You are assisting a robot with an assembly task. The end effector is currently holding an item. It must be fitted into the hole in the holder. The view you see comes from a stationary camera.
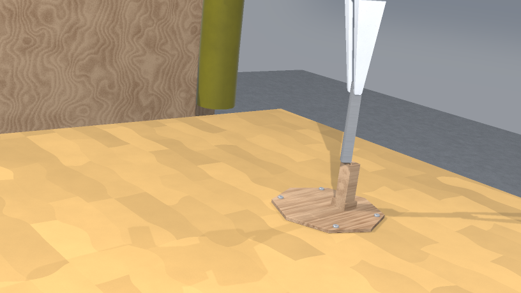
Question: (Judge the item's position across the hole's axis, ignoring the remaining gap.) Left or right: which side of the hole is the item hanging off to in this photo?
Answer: left
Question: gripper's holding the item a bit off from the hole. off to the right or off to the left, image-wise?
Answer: to the left
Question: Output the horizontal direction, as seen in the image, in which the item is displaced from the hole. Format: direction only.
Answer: left
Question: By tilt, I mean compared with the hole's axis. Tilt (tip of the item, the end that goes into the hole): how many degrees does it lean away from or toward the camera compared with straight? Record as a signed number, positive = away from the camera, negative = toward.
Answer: -6°
